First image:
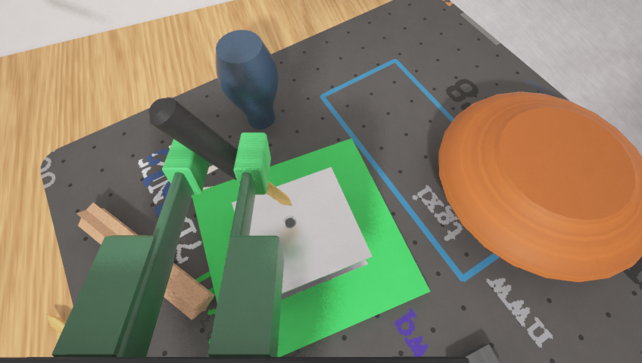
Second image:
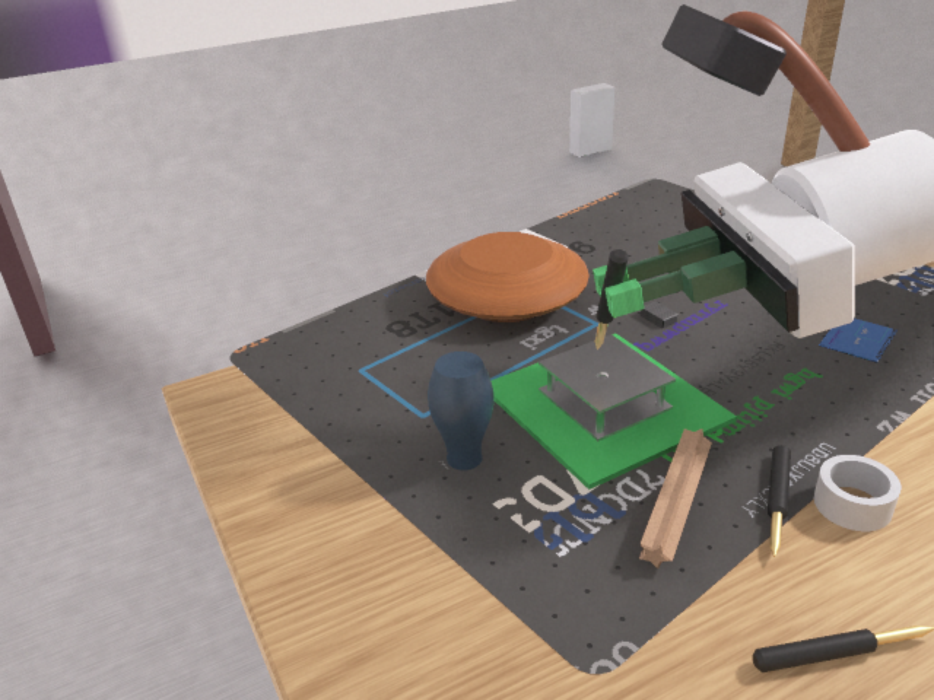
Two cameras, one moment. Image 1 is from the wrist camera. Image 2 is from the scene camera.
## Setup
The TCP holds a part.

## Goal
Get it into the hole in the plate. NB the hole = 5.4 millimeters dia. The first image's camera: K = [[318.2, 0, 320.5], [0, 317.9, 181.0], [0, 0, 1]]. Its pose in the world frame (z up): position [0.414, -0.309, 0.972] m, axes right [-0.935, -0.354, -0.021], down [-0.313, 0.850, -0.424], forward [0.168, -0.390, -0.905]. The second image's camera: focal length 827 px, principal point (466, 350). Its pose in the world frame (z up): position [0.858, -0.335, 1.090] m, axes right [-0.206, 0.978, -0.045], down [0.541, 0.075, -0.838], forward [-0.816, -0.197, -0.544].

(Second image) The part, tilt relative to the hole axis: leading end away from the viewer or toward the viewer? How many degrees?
20 deg away

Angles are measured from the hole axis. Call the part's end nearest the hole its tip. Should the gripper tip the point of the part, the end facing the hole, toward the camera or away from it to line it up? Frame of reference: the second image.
Toward the camera

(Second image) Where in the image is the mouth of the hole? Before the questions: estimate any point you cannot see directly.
(602, 375)

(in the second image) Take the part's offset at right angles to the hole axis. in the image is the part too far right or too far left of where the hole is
too far left

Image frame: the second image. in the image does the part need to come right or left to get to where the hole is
right

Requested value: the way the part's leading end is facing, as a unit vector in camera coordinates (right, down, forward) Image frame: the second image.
[-0.01, 0.59, 0.81]

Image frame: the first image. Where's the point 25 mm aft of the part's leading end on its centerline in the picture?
(264, 185)

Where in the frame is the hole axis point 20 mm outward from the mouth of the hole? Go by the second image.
(604, 347)

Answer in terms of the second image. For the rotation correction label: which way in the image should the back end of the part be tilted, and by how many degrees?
Left, 6°

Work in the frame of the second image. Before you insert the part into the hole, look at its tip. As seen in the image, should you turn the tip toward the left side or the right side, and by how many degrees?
The right side, 6 degrees

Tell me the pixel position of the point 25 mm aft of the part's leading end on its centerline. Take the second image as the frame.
(603, 322)

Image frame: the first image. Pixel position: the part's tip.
(291, 205)

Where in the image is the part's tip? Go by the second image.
(597, 349)

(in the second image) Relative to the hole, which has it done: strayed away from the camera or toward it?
away

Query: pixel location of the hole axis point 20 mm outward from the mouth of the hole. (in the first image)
(285, 209)

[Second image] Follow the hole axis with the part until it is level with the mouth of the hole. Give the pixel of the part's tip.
(596, 373)

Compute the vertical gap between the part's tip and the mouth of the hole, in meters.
0.0173

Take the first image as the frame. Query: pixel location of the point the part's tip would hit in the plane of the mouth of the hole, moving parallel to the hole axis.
(295, 216)

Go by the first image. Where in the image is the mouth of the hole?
(289, 221)

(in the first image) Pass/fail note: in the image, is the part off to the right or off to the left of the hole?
Off to the right

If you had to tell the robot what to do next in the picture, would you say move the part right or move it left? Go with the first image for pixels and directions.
I'd say move it left.
